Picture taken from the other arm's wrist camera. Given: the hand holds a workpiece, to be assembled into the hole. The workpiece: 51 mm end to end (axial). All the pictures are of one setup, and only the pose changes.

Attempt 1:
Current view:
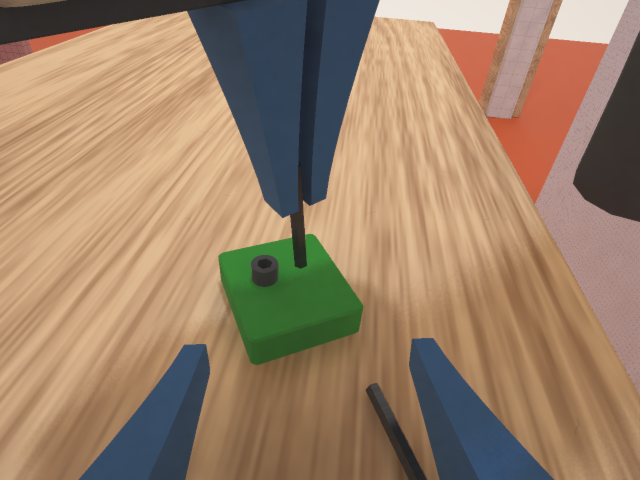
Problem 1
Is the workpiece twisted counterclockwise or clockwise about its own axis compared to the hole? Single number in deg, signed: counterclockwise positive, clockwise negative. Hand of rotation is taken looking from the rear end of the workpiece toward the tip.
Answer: 9
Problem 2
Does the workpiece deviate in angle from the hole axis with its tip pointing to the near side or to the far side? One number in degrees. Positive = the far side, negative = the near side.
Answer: 4
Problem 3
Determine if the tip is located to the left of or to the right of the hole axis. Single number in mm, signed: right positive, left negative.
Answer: 15.7
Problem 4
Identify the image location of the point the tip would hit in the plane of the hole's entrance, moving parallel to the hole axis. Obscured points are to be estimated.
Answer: (300, 265)
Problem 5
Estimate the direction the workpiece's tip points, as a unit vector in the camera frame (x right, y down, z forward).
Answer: [0.02, 0.73, 0.68]

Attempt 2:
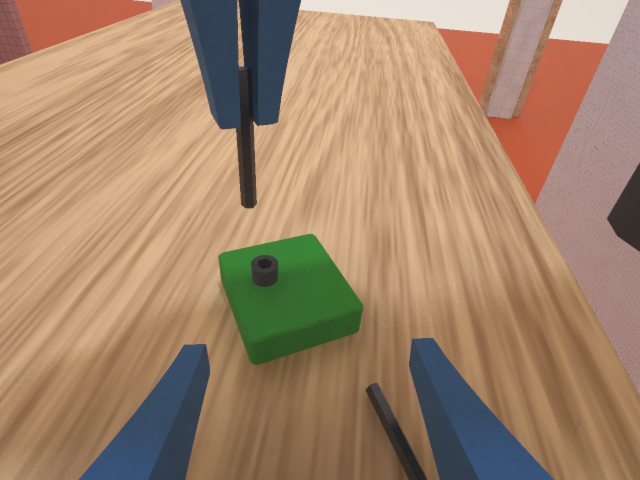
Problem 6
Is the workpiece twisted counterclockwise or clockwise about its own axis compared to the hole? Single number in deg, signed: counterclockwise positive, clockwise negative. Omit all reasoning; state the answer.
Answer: -11
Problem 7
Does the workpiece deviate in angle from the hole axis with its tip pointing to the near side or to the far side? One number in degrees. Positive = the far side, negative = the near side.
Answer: 0
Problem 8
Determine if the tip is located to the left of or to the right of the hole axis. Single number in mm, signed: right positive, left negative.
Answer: -5.3
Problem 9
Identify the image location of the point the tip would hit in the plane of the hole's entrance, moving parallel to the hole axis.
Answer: (252, 262)
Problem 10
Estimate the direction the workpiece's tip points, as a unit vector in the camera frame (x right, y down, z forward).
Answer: [-0.06, 0.79, 0.61]

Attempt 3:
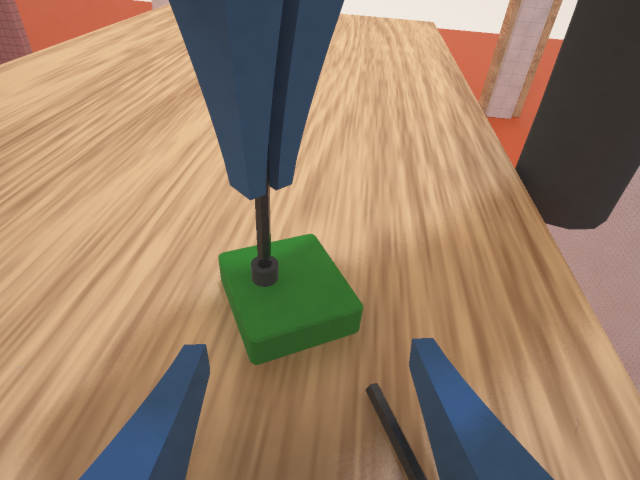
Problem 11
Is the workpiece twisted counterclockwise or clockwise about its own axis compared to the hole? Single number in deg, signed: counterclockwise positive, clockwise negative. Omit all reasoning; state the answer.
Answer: 0
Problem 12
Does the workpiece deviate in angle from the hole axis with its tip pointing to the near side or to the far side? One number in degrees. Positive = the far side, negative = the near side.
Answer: 0
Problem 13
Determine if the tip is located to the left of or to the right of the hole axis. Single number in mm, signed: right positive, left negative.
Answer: 0.0
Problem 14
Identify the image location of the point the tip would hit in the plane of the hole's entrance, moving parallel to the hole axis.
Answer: (264, 263)
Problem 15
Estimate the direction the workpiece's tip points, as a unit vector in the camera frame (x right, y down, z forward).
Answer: [-0.06, 0.79, 0.62]

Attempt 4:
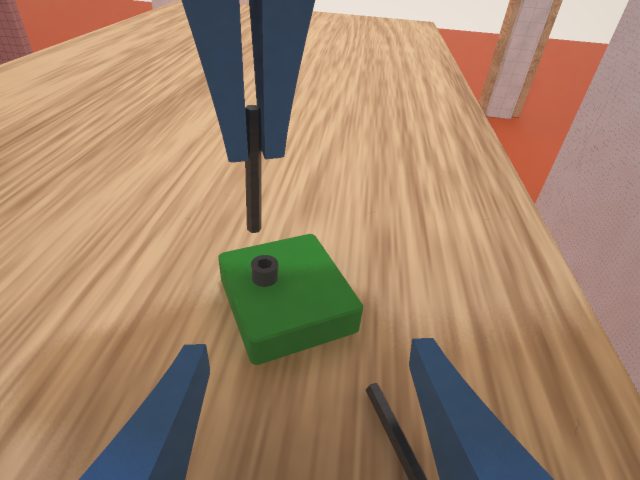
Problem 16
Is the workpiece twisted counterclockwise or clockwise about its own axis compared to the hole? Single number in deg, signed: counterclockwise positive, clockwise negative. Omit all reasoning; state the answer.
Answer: -8
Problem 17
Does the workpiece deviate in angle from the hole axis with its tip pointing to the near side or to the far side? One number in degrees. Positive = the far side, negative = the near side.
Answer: 0
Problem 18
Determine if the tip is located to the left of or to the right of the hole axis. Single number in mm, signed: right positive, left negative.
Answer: -3.8
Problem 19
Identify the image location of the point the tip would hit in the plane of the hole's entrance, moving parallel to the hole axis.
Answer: (255, 260)
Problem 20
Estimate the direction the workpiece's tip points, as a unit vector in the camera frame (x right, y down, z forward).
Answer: [-0.09, 0.79, 0.60]

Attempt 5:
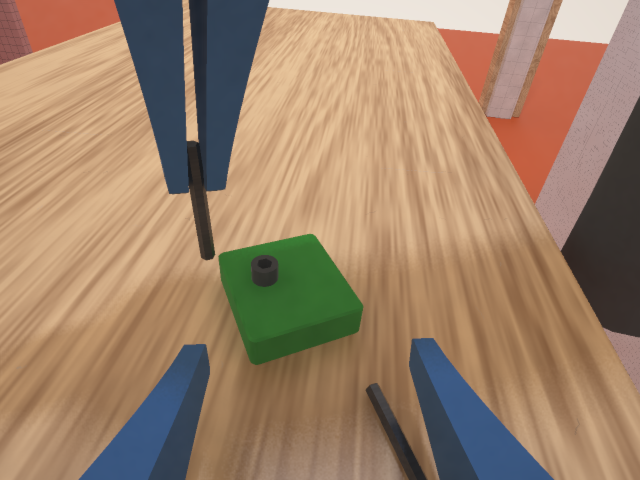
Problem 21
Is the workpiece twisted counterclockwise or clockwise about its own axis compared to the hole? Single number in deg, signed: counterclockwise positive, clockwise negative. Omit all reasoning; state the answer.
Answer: 0
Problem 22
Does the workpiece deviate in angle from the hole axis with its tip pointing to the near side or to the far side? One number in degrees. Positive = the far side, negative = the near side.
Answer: -3
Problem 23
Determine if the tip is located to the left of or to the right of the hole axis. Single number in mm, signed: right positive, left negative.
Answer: -23.4
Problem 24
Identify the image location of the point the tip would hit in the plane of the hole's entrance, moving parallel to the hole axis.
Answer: (209, 262)
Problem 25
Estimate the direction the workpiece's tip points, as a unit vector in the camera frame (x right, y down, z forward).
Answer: [-0.04, 0.81, 0.58]

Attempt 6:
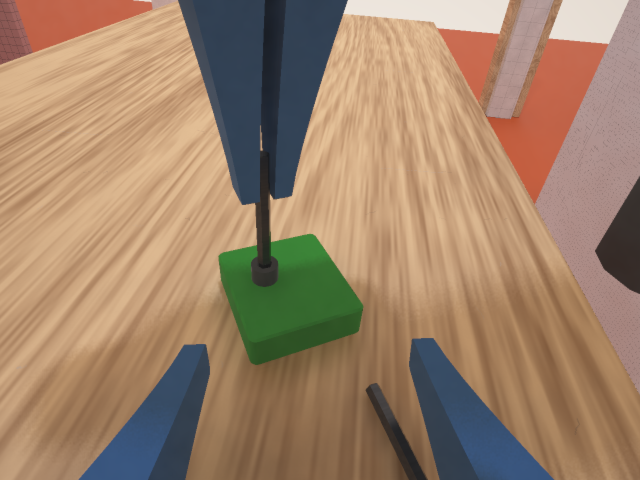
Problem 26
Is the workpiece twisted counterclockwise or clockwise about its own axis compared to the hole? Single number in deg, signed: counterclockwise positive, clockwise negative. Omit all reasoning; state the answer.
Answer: 0
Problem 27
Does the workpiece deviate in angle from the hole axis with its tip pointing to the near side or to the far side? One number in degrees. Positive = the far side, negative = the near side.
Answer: 0
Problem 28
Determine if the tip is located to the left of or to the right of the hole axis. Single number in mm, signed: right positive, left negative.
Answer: 0.0
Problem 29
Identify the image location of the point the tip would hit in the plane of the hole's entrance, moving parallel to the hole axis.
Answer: (264, 263)
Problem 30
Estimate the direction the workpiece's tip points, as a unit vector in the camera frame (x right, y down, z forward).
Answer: [-0.06, 0.79, 0.61]

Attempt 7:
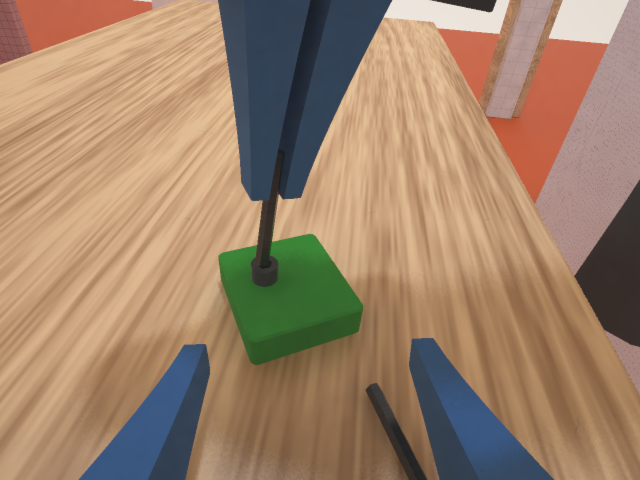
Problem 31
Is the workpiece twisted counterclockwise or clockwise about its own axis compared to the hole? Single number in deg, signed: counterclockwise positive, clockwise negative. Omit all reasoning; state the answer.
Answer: -6
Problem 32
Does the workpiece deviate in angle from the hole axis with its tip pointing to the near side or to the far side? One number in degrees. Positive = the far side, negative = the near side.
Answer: -2
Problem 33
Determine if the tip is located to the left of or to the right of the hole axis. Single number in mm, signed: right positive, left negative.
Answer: -1.1
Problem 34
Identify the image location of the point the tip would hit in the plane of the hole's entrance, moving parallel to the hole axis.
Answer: (262, 267)
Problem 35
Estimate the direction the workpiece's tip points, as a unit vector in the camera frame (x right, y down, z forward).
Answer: [-0.18, 0.81, 0.56]

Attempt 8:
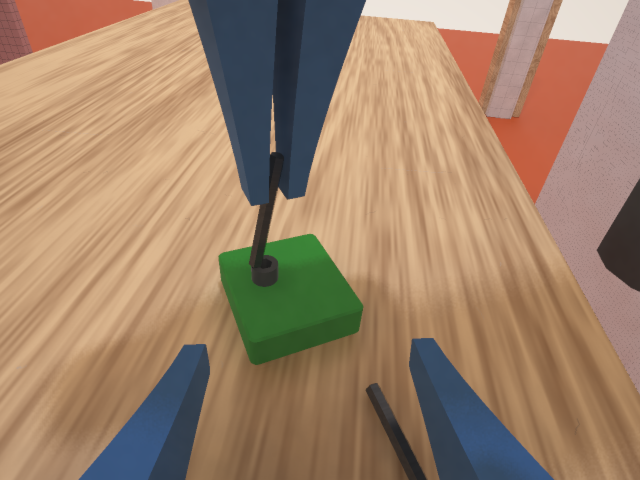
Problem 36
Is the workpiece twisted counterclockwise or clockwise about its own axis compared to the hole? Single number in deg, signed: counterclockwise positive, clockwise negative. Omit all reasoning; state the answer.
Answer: -2
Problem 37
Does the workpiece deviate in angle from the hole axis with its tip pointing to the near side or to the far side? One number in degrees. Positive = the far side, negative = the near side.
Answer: -4
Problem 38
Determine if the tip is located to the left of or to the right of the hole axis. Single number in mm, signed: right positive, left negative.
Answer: -3.9
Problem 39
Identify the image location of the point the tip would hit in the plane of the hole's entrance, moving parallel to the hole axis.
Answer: (255, 265)
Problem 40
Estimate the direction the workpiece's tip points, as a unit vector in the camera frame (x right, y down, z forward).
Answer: [-0.24, 0.82, 0.53]
